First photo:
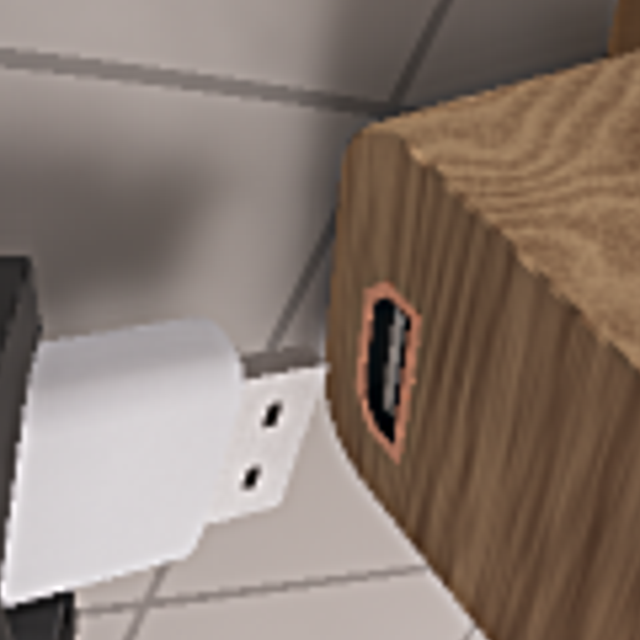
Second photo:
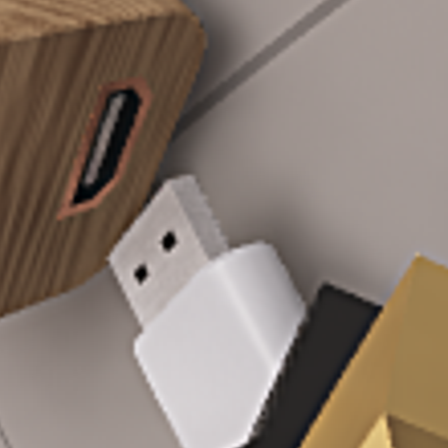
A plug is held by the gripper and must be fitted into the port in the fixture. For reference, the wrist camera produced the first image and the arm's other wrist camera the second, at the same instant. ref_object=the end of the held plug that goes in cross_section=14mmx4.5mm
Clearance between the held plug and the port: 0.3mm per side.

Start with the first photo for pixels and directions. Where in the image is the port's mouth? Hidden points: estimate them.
(385, 366)
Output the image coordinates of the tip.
(289, 418)
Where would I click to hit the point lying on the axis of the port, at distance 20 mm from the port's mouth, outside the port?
(163, 452)
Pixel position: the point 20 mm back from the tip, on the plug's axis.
(66, 469)
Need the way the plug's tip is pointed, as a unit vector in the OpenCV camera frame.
[0.77, -0.20, 0.61]
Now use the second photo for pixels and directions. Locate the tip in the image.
(154, 213)
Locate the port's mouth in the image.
(107, 146)
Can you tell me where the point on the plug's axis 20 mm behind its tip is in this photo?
(252, 401)
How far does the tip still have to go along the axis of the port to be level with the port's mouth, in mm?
9.8 mm
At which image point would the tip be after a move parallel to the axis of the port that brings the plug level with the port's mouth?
(96, 149)
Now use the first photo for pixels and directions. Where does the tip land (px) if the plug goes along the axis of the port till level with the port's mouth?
(394, 377)
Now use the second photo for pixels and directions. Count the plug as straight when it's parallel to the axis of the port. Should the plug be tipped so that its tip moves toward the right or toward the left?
Its tip should move toward the left.
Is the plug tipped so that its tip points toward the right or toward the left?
Its tip points toward the right.
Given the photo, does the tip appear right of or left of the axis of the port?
Left
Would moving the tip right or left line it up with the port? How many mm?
Right, 1.0 mm
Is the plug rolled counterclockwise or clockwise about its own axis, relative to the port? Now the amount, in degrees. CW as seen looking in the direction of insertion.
Counterclockwise, 2°
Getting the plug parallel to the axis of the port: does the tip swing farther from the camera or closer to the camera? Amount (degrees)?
Farther, 9°
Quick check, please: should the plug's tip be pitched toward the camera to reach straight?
No
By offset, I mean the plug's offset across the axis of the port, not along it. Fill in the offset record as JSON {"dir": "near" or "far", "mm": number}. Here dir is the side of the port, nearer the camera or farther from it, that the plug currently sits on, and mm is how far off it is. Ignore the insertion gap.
{"dir": "near", "mm": 1.0}
